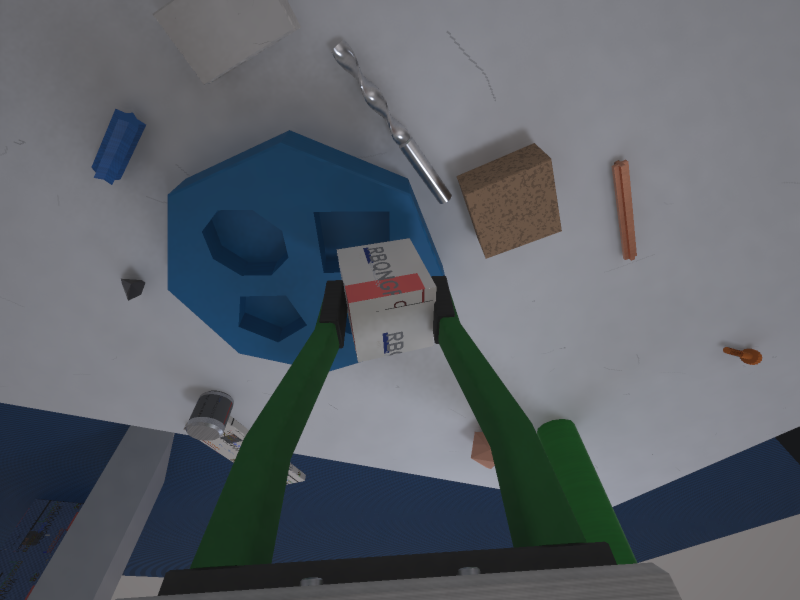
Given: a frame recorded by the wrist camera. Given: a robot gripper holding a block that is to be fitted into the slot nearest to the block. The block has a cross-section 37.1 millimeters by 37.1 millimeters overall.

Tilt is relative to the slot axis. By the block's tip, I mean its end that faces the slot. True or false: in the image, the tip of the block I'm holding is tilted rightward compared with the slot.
False
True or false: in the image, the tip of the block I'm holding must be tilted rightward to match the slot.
True
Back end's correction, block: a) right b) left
b
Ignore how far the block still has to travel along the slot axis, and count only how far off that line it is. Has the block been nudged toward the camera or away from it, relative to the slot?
Away from it
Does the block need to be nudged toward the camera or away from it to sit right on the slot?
Toward it
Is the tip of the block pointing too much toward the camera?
No
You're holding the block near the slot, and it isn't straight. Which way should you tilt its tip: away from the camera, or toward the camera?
toward
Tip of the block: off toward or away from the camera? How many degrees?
Away, 2°
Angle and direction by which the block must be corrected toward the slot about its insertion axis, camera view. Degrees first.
2° clockwise
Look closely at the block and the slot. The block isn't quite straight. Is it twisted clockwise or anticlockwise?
anticlockwise
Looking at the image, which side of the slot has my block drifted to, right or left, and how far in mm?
Right, 13.1 mm
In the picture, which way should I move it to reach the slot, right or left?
left
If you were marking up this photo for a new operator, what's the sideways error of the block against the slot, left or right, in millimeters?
Right, 13.1 mm
